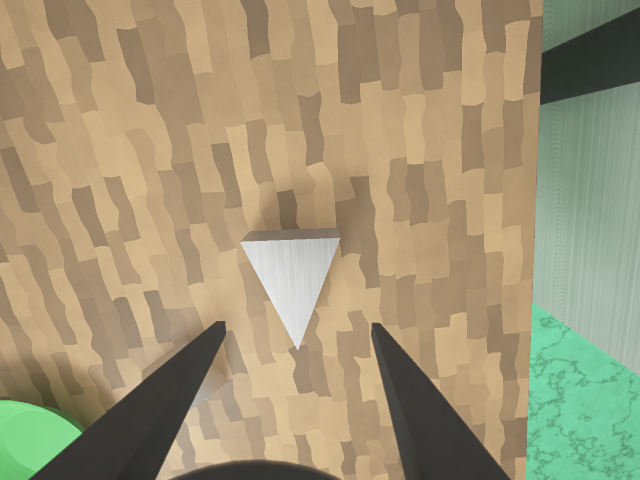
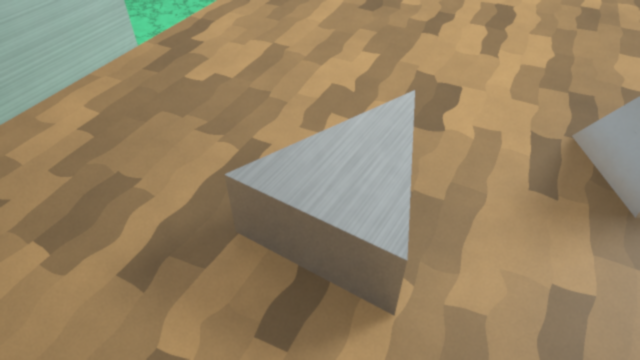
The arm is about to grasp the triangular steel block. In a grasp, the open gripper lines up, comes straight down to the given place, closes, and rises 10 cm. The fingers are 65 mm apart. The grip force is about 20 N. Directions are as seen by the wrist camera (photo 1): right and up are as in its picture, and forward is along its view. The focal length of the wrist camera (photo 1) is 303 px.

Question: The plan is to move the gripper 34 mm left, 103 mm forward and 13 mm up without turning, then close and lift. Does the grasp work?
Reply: No
